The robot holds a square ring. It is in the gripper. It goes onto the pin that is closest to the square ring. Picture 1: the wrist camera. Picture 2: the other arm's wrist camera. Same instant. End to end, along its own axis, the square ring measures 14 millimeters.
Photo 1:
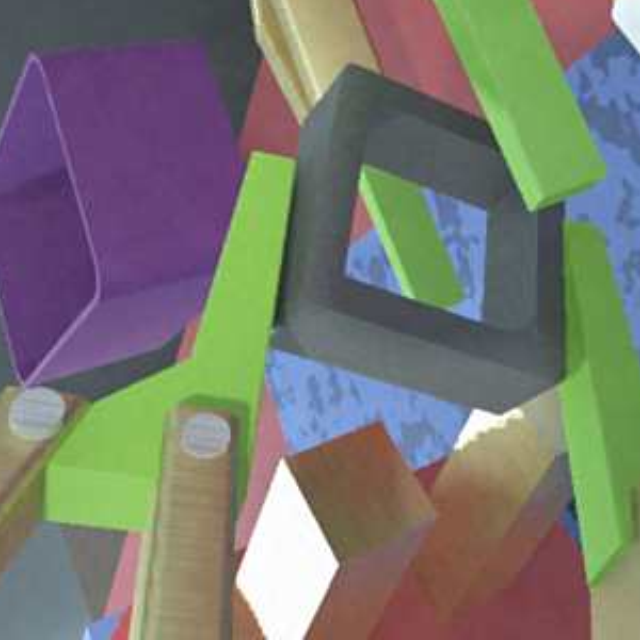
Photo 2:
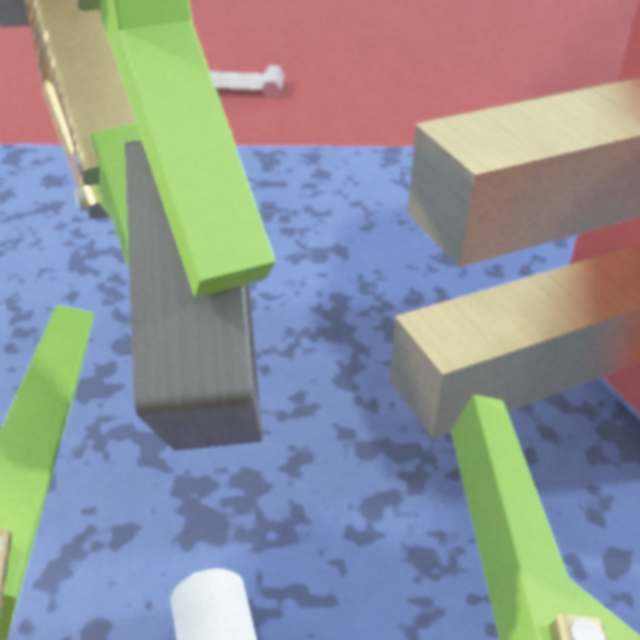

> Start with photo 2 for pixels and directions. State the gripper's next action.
Tilt the square ring's rear end 9° down in the image and 17° toward the camera, pivoting on its leading end. Roll it 32° counterclockwise, as seen from its rear end. Move the square ring 8.8 mm up in the image and 8.2 mm away from the camera. Then guide it straight on.
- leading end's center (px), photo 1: (401, 260)
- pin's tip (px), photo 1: (360, 487)
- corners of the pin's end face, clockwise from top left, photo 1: (282, 459), (380, 419), (438, 514), (337, 565)
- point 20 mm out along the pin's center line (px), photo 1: (395, 413)
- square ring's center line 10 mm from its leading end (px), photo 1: (436, 229)
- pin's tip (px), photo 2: (437, 195)
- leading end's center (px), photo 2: (248, 300)
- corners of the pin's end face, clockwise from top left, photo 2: (415, 124), (475, 174), (460, 267), (406, 213)
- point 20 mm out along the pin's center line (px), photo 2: (333, 220)
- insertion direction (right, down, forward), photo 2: [0.91, -0.25, 0.35]
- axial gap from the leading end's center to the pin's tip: 39.7 mm
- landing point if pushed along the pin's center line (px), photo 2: (474, 239)
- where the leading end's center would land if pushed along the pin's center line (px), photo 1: (334, 421)
